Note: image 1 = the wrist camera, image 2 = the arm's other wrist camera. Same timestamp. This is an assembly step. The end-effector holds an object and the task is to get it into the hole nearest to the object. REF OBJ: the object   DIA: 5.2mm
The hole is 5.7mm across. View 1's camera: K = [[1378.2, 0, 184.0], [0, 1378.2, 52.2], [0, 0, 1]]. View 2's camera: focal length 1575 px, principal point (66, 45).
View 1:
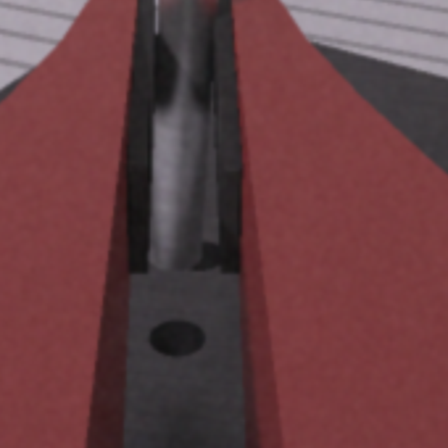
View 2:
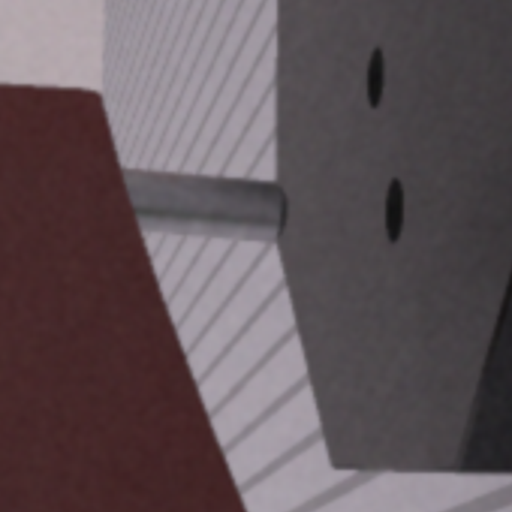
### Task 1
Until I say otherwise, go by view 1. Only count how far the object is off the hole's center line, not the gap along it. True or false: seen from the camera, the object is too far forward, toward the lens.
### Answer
True
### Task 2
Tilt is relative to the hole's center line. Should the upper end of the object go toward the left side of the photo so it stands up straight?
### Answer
Yes
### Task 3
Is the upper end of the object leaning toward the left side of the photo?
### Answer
No
